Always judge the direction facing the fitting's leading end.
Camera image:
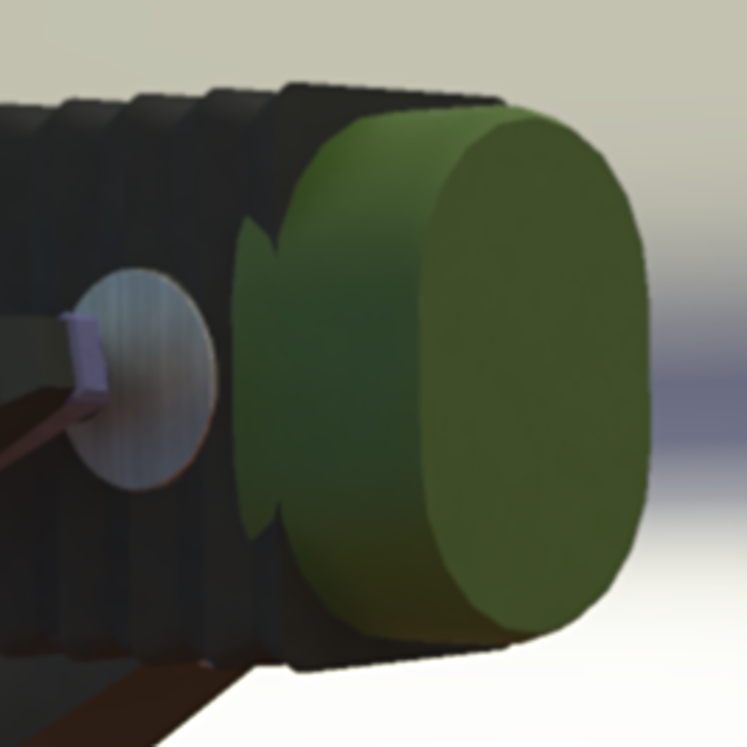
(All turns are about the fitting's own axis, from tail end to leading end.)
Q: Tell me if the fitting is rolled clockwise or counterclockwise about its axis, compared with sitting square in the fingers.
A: counterclockwise

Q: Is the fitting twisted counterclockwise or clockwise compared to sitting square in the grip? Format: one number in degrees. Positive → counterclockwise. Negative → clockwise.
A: 5
